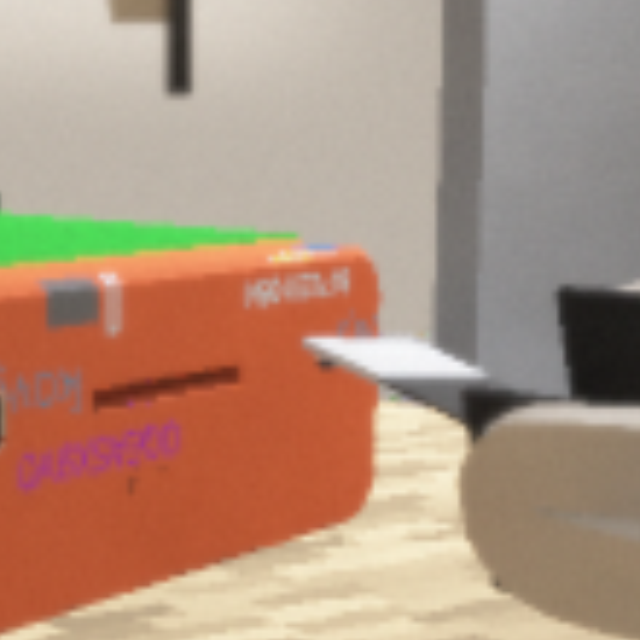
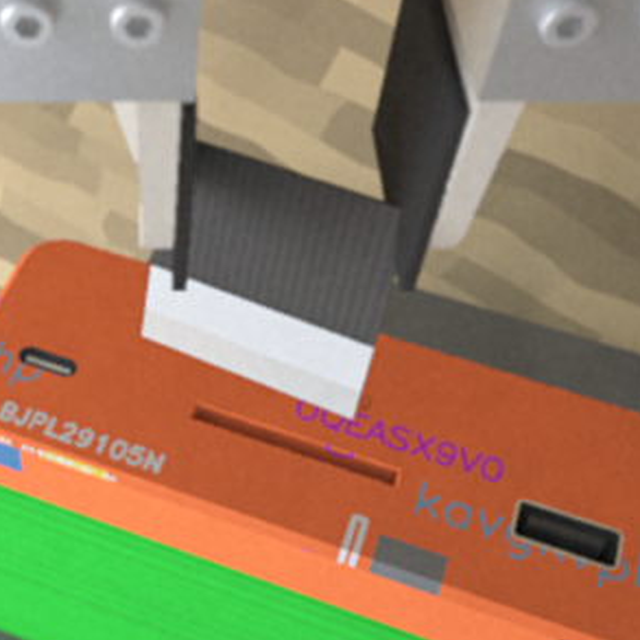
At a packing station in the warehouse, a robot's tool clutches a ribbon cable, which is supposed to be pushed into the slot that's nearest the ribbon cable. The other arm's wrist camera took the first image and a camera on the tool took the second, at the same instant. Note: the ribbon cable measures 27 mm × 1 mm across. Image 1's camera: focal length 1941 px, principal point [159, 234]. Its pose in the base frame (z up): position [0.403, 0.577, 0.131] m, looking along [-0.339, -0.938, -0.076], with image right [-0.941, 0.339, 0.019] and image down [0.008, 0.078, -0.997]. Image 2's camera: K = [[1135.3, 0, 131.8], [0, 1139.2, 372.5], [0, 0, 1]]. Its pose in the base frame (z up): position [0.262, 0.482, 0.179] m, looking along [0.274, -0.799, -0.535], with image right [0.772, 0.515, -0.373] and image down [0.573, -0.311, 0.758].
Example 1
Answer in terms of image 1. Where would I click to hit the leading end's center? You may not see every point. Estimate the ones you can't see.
[361, 343]

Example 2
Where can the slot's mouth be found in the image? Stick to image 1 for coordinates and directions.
[172, 387]

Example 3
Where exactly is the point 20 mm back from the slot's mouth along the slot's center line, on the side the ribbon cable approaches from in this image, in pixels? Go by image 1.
[319, 407]

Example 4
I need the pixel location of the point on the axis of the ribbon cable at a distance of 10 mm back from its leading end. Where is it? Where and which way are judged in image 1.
[436, 380]

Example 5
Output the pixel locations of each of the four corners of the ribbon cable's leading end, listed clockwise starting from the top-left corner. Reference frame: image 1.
[304, 337], [415, 341], [412, 349], [301, 346]

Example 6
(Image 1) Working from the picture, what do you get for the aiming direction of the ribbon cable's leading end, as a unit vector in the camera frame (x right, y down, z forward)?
[-0.76, -0.37, 0.53]

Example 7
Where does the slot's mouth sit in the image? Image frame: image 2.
[294, 443]

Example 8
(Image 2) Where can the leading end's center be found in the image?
[245, 373]

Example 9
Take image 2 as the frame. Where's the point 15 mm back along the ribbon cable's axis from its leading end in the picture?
[268, 265]

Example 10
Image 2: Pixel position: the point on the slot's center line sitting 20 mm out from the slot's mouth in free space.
[313, 355]

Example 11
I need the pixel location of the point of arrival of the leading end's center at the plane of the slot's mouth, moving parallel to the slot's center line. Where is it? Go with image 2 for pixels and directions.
[232, 466]

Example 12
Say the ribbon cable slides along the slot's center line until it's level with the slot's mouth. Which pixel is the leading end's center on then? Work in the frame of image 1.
[205, 326]

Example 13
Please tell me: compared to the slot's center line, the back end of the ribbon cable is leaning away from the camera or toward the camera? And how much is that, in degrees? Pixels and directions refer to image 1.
away, 4°

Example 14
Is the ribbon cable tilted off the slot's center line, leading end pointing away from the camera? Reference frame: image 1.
no

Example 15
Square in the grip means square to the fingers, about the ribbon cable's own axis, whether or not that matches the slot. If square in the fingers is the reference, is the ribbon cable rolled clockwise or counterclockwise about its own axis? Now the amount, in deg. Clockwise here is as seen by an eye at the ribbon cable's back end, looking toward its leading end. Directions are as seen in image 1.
clockwise, 28°

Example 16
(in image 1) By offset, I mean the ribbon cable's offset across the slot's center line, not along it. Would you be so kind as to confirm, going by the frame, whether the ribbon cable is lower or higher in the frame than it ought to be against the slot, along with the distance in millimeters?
Higher, 7 mm

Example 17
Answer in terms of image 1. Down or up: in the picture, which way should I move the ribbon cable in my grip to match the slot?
down

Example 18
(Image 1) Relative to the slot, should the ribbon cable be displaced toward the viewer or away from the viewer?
Toward the viewer

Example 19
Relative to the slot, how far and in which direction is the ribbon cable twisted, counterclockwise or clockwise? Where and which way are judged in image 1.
It's twisted 7° clockwise.

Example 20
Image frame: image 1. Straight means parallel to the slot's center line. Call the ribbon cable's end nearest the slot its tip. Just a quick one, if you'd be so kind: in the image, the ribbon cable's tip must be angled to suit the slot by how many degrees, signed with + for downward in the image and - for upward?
+18°

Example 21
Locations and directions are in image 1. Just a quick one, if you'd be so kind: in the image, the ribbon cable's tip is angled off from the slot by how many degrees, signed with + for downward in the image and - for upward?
-18°

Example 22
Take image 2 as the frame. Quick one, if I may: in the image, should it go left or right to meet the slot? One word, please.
right

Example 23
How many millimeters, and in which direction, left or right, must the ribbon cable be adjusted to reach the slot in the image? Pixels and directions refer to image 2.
7 mm, right

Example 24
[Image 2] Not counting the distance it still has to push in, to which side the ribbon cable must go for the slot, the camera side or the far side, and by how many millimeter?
To the far side, 5 mm.

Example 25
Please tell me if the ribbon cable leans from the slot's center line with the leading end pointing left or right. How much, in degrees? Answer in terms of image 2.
left, 2°

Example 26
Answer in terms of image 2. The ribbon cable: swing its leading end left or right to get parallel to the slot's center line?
right
